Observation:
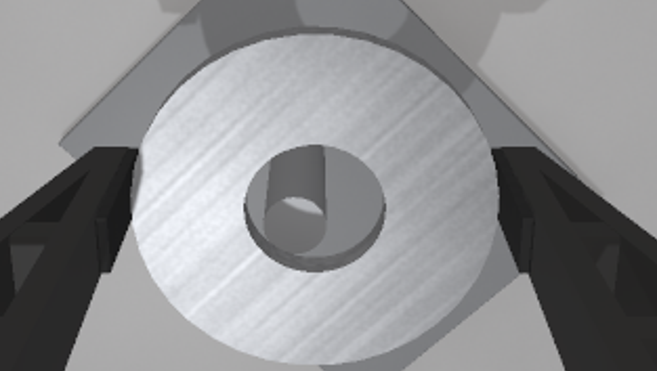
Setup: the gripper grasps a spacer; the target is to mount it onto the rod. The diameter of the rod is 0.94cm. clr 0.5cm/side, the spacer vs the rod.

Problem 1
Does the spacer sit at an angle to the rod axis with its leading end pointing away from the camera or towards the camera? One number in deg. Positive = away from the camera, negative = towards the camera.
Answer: 0
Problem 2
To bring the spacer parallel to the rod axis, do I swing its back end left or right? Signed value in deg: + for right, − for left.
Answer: 0
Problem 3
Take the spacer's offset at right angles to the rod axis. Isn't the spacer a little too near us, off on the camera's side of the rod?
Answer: Yes
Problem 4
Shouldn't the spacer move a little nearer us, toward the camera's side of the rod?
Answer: No
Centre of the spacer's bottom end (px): [314, 196]
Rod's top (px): [294, 226]
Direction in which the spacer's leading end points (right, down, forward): [0.00, -0.31, 0.95]
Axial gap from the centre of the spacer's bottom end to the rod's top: 4.8 mm
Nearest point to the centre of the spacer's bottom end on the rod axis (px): [294, 242]
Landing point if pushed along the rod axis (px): [314, 181]
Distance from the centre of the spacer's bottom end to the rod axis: 7.9 mm
